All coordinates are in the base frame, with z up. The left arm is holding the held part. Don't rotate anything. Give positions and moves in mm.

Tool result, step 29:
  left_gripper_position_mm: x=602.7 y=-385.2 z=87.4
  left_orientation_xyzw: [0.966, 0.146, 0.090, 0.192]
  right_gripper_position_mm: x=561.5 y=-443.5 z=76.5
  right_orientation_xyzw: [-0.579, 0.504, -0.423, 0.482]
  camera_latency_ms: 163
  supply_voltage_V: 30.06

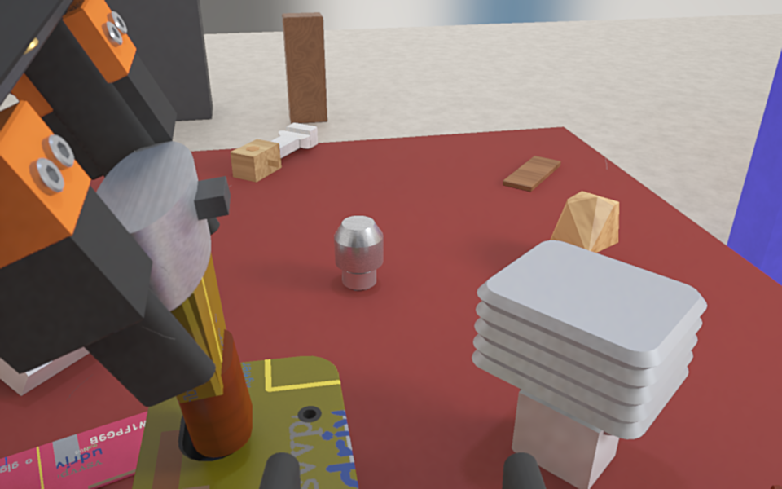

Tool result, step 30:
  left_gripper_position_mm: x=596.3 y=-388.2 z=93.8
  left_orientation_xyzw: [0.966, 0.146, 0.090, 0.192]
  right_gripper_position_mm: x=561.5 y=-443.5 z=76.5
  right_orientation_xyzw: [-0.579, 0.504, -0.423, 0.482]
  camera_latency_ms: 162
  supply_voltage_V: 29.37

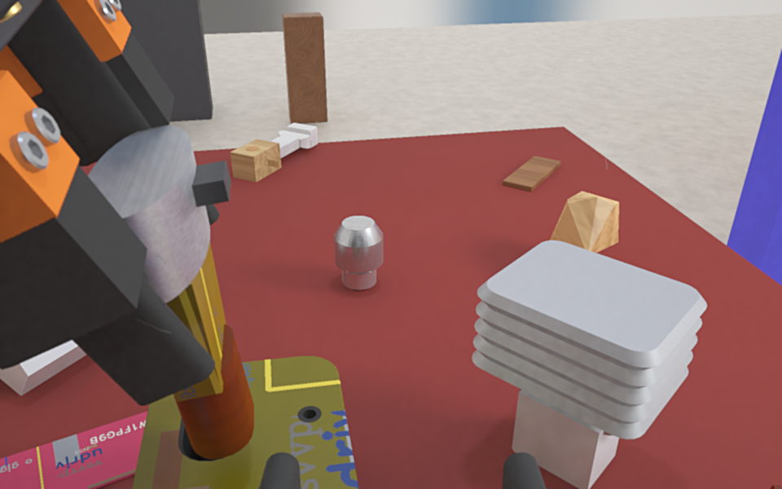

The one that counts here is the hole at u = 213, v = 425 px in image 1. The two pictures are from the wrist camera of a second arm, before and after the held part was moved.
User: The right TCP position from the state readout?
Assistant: x=561.5 y=-443.5 z=76.5
